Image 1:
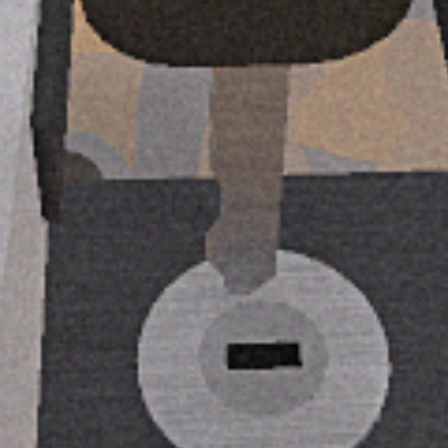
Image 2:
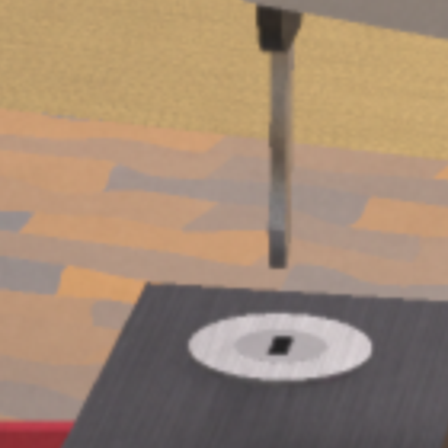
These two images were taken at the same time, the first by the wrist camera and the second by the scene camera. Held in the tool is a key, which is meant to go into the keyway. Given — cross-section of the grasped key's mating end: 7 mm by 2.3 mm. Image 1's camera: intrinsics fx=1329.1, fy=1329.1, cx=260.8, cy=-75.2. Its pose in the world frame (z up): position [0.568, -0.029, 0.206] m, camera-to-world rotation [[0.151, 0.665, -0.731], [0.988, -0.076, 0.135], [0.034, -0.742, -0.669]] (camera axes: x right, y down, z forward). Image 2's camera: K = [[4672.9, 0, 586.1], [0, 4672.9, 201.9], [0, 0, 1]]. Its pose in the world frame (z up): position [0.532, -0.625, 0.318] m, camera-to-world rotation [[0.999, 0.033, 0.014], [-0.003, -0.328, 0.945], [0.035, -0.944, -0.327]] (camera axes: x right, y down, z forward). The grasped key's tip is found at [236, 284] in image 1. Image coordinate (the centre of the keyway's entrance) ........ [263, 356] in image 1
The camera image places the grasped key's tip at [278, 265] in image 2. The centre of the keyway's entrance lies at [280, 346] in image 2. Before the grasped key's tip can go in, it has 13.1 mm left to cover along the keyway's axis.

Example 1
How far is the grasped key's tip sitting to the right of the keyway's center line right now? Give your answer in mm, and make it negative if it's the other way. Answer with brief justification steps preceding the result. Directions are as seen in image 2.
Lower end at [278, 265], keyway at [280, 346]
Gap along the axis ≈ 13.1 mm
Pushed straight in, it lands at [277, 353]
Its miss has a component of 3.3 px to the left
Scale that way ≈ 7.18 px/mm
Offset = 3.3 / 7.18 = 0.5 mm
Final answer: -0.5

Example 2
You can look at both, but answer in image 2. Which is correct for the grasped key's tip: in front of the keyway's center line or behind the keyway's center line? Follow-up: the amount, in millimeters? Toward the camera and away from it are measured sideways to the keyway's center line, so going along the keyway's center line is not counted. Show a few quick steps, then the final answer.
Image 2: lower end at [278, 265], keyway at [280, 346]
Image 1: lower end at [236, 284], keyway at [263, 356]
Let g be the gap along the axis, d the offset away from image 2's camera, and s the offset to the right in image 2
s ≈ -0.5 mm
In image 2 it looks 11.1 mm out along the axis: 0.93 g + 0.36 d = 11.1
In image 1 it looks -3.1 mm across the axis (right is positive): 0.96 d + 0.27 s = -3.1
Solving: g = 13.1 mm, d = -3.1 mm
Final answer: In front, 3.1 mm

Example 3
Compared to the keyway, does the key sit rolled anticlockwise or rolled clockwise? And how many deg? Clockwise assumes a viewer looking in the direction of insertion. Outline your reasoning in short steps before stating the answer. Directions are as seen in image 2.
Across its lower end, its midline runs from [270, 265] to [287, 266]
Matched to the keyway, that would run from [270, 265] to [287, 266]
So it's rolled about 0°
Final answer: 0 degrees

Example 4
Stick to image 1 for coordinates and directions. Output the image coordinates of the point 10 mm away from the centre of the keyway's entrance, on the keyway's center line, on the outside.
[267, 301]

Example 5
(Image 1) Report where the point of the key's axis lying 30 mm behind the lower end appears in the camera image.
[244, 72]

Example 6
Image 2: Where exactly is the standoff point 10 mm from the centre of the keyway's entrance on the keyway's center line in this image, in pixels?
[281, 279]

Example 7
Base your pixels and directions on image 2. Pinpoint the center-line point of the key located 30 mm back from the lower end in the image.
[281, 58]

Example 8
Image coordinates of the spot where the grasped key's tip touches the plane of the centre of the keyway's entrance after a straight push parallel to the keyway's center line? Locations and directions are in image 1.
[233, 357]
